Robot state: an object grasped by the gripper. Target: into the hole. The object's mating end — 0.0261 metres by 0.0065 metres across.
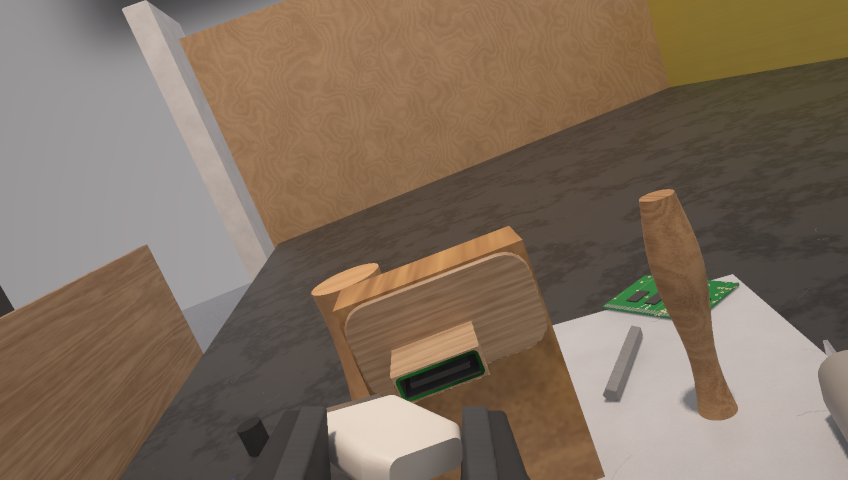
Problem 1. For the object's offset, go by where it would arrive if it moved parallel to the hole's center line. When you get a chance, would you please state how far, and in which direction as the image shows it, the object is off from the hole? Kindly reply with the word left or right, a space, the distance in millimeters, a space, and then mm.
left 30.7 mm
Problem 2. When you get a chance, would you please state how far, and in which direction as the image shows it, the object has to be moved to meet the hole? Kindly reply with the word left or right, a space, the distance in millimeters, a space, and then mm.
right 30.7 mm
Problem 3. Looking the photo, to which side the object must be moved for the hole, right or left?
Right
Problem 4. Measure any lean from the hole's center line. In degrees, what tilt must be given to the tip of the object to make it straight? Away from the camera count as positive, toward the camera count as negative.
-14°
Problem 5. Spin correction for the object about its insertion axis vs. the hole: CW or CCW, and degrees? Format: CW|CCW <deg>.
CCW 21
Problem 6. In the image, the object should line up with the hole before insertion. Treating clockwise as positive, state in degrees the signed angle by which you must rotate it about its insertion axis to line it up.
-21°
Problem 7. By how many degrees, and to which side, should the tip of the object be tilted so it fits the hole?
32° to the right
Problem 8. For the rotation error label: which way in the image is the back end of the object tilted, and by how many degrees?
Right, 32°
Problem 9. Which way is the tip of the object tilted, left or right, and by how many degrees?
Left, 32 degrees
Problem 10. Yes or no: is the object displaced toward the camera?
No
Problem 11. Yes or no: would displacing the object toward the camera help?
Yes
